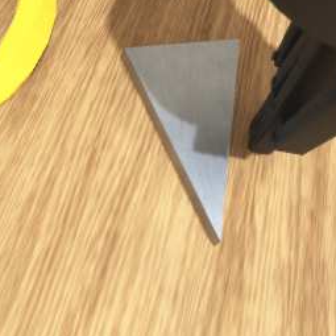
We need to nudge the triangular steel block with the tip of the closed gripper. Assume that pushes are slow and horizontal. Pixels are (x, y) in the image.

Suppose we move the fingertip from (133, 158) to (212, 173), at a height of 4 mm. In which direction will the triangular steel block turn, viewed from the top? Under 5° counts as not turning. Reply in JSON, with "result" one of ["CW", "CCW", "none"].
{"result": "CCW"}
